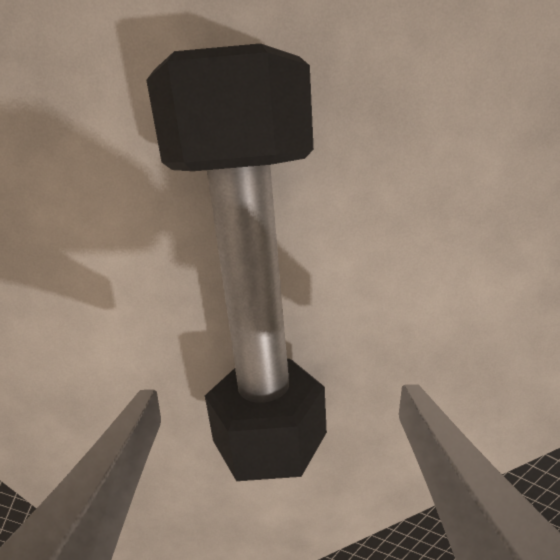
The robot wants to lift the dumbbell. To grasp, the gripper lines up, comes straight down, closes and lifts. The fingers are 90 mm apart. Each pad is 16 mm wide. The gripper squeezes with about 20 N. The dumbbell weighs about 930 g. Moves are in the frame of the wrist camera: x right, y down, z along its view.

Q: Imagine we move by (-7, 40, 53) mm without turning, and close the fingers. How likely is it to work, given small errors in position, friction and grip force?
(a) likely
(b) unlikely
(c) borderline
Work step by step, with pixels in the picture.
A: Open fingertips: (178, 448) and (352, 444)
Their height above the table: 22 mm
Way in: clear.
The fingers overlap it by 27 mm from their tips.
They meet a corner or a slope.
That's too steep for friction to hold.
Answer: b

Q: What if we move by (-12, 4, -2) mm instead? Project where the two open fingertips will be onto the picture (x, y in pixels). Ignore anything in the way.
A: (125, 419) and (370, 414)

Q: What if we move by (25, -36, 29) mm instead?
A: (234, 303) and (434, 300)
